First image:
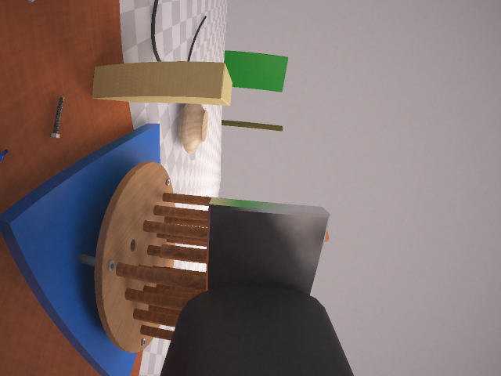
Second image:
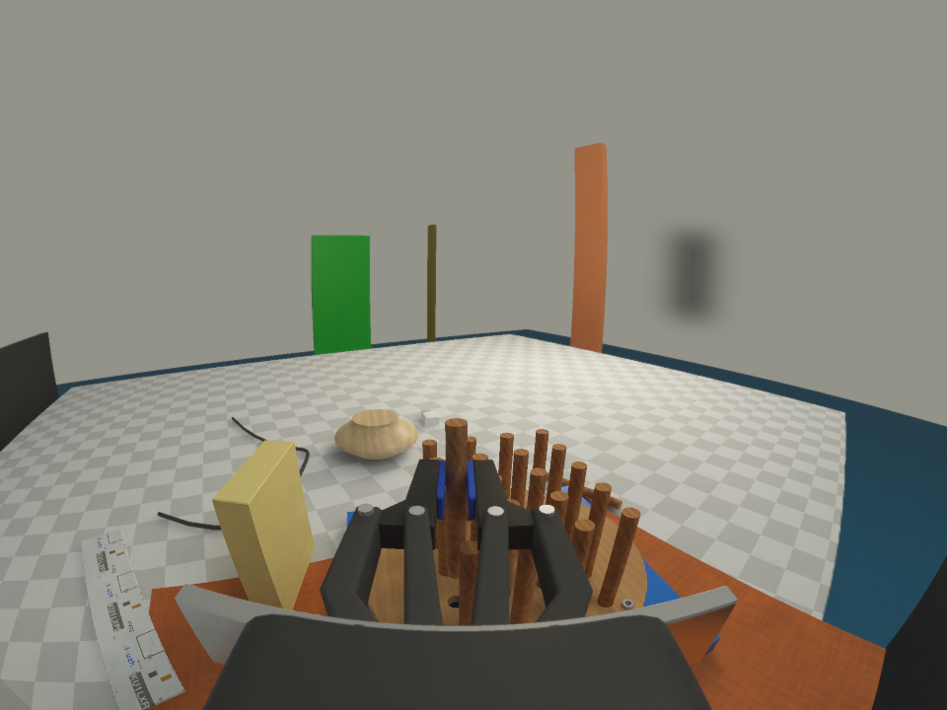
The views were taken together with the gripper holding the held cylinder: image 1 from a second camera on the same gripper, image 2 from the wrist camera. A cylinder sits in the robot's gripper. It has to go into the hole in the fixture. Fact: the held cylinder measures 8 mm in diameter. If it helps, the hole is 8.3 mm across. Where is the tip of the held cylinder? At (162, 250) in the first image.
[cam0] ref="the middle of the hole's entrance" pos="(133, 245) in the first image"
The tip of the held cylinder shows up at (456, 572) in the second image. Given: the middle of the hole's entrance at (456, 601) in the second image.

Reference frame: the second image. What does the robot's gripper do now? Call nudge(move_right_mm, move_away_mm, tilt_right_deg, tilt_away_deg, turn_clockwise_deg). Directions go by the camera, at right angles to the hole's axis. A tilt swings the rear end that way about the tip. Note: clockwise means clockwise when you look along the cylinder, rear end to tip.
nudge(0.0, 0.0, 0, 0, 0)
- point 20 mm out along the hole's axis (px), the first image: (161, 250)
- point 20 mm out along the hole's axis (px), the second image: (456, 573)
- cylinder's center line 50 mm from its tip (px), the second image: (456, 478)
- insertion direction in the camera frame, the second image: [-0.02, 0.98, 0.22]
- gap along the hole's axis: 20.3 mm
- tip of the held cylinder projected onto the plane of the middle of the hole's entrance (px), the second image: (456, 601)
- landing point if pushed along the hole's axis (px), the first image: (133, 245)
